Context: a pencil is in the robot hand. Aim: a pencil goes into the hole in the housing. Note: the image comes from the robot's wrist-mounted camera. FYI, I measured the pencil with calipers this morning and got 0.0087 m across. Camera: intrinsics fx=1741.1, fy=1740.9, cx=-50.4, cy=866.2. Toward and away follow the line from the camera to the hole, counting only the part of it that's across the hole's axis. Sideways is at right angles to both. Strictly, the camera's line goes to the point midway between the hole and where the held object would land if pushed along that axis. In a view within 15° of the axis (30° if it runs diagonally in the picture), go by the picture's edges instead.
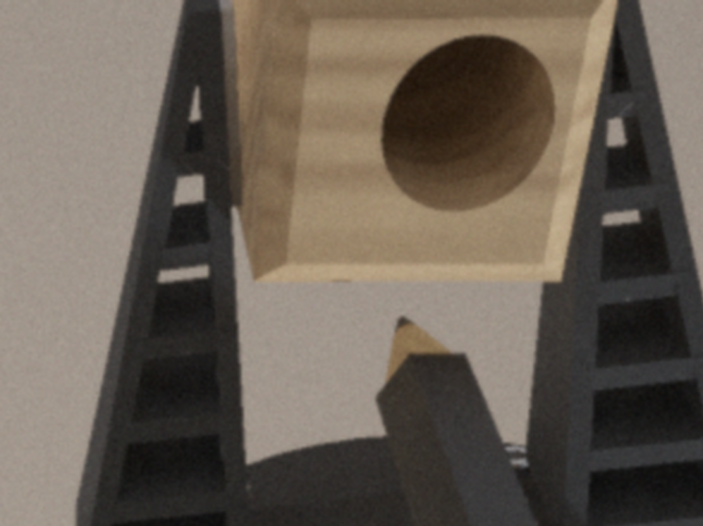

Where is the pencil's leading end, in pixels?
(402, 320)
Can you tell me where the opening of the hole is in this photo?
(467, 125)
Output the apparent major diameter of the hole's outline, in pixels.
190 px
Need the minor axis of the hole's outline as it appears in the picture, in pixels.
160 px
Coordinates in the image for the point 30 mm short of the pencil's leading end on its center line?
(468, 504)
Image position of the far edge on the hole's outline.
(500, 198)
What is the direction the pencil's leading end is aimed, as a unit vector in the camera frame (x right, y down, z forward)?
[0.03, -0.67, 0.74]
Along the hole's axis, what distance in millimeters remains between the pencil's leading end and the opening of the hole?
10.1 mm
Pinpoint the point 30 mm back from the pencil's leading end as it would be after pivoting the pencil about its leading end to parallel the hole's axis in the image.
(464, 482)
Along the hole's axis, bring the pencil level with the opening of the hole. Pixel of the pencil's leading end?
(385, 277)
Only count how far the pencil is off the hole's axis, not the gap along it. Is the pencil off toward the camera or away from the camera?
away from the camera
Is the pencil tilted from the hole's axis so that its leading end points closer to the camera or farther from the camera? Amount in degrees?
closer, 3°
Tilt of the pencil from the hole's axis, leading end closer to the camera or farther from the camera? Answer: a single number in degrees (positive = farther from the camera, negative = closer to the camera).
-3
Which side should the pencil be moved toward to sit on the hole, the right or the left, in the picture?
right
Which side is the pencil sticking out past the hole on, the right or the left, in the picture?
left
